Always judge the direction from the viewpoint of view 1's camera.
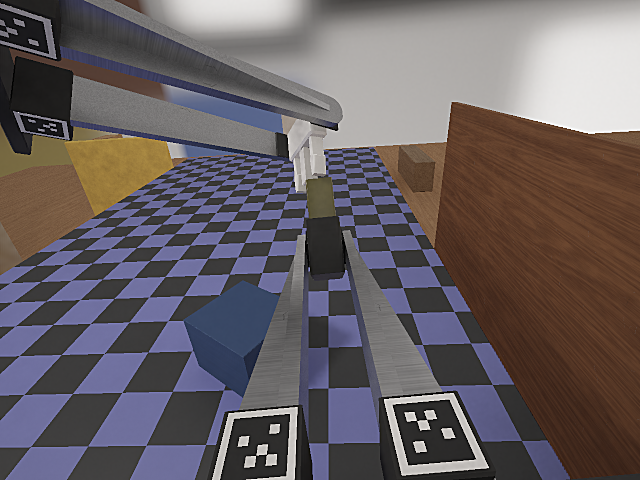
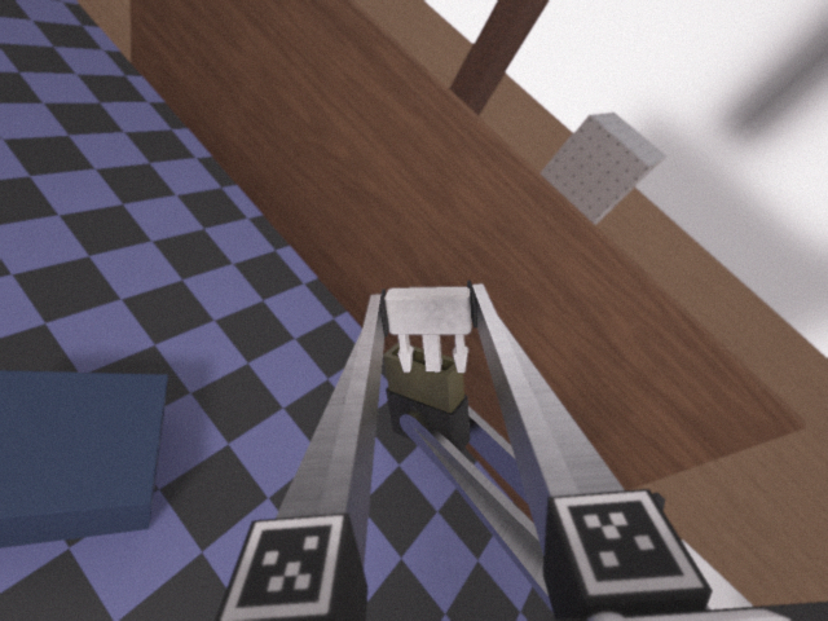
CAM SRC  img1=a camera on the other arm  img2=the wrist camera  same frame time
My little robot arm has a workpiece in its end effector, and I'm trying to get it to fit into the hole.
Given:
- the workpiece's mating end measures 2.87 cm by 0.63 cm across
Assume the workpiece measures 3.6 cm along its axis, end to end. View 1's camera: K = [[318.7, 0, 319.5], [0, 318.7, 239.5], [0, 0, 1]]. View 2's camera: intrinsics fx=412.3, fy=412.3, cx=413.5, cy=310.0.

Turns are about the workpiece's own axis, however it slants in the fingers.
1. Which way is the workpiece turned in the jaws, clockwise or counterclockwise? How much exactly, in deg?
counterclockwise, 11°
